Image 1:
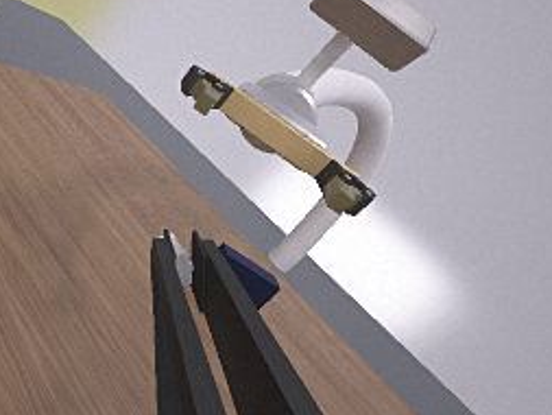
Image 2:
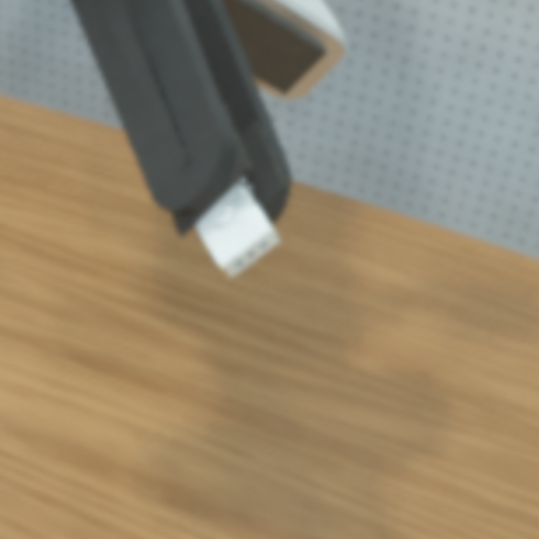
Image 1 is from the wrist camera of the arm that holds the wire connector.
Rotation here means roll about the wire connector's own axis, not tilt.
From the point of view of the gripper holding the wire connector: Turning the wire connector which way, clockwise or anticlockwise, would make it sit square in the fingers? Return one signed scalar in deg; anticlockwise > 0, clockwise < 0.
-17.2
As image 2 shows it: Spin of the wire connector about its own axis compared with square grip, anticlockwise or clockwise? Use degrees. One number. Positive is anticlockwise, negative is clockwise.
-17.2
